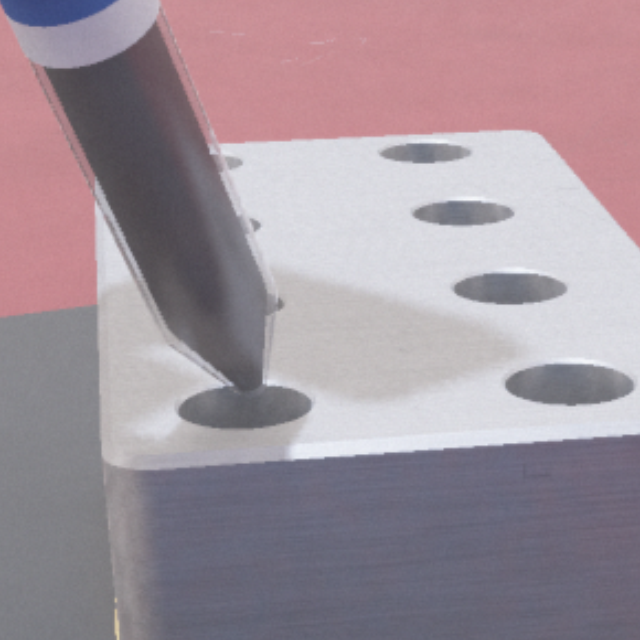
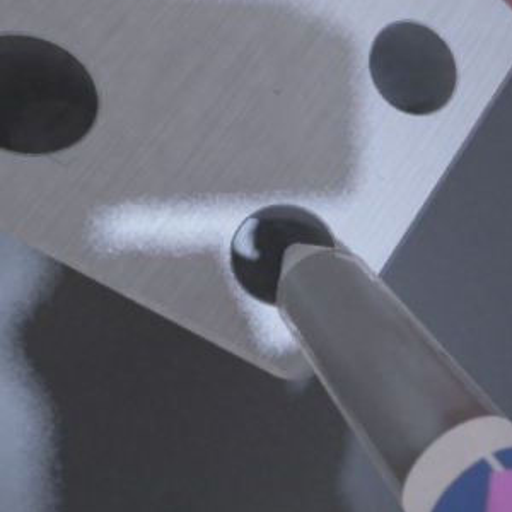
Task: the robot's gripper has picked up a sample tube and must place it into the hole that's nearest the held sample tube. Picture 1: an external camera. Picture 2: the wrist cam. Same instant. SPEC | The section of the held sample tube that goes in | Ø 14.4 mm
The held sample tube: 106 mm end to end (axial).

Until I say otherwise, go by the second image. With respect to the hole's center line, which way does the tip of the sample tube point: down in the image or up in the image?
Up
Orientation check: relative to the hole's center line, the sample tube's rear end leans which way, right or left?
Right
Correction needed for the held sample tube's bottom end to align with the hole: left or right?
Left
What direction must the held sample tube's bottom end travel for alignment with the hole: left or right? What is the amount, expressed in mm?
1.0 mm left
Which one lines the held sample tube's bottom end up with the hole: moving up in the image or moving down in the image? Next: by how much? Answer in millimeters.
0.4 mm down
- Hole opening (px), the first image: (245, 403)
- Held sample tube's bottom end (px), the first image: (252, 386)
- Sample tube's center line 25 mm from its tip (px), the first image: (182, 229)
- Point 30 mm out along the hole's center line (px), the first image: (229, 154)
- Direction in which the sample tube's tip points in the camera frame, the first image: [0.20, 0.62, 0.76]
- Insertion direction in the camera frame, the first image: [0.00, 0.90, 0.43]
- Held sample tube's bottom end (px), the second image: (295, 253)
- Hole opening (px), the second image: (286, 256)
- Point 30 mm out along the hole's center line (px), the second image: (332, 258)
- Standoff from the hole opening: 2.3 mm
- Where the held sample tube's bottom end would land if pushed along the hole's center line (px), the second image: (293, 253)
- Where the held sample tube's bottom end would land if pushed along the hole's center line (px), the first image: (253, 405)
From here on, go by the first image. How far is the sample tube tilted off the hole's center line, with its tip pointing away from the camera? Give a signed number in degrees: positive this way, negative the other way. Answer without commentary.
+23.6
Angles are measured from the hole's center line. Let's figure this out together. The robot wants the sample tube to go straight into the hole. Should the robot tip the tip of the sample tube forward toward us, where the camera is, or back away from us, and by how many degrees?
Forward toward us, 23.6 degrees.
